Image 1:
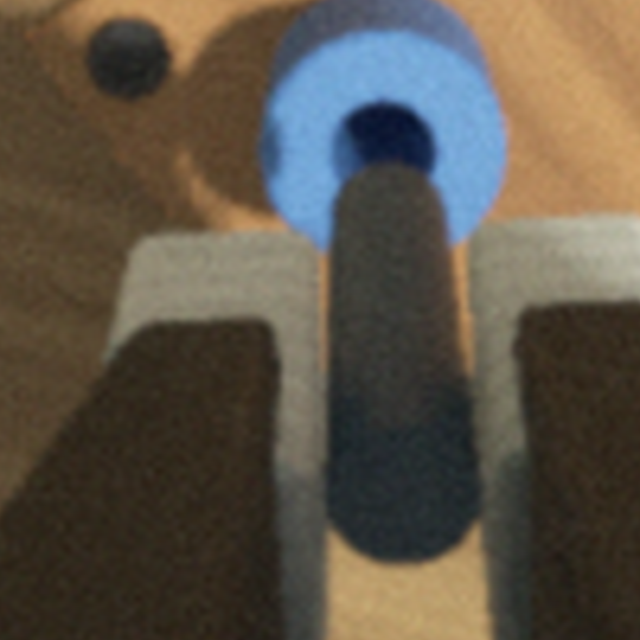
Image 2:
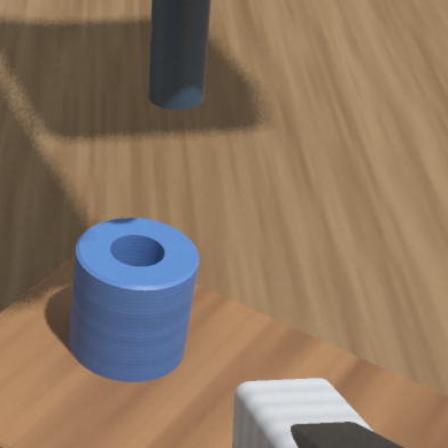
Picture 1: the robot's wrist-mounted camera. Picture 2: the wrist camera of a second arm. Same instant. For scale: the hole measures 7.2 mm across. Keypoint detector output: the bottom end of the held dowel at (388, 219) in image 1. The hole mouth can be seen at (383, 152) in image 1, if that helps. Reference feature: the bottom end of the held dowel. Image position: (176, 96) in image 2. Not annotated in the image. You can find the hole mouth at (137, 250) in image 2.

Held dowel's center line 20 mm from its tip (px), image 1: (397, 384)
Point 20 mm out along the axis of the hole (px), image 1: (388, 250)
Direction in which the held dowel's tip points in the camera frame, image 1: [-0.05, -0.28, 0.96]
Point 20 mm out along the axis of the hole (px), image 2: (153, 116)
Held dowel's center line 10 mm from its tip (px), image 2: (180, 19)
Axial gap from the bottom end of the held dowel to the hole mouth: 22.4 mm
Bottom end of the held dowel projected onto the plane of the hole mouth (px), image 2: (156, 247)
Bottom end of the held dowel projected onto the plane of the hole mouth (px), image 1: (382, 113)
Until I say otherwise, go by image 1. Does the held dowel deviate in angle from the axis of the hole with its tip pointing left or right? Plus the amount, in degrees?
0.1 degrees right
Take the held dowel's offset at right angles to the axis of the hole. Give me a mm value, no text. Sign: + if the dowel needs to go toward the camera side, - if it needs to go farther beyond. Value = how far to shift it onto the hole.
-2.6
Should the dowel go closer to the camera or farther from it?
Farther
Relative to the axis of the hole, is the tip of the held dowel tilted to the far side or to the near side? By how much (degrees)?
4.5 degrees to the near side
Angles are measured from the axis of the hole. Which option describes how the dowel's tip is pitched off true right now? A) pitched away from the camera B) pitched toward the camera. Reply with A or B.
B
